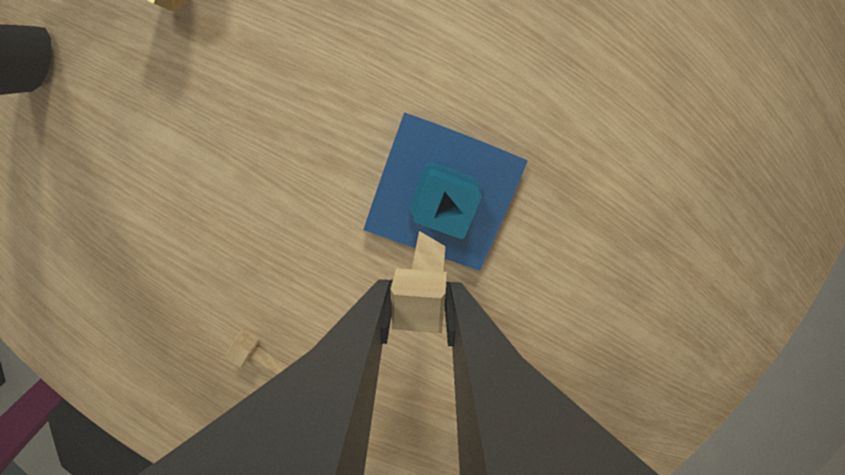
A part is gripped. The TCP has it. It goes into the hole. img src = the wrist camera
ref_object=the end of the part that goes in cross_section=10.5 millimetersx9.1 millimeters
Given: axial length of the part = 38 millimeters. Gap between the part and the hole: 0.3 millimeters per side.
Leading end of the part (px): [427, 245]
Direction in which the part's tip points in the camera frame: [0.10, -0.49, 0.86]
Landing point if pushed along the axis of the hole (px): [427, 233]
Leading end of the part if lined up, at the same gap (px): [449, 217]
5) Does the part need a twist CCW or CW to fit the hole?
It needs an 18° twist CW.
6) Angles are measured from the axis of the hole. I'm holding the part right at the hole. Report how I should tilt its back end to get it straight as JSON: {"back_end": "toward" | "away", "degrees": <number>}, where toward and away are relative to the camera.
{"back_end": "toward", "degrees": 10}
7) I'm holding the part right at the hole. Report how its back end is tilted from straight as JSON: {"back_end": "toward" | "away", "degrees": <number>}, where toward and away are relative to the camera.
{"back_end": "away", "degrees": 10}
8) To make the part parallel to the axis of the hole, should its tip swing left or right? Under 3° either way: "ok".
Left
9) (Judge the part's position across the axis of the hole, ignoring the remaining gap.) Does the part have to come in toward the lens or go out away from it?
in
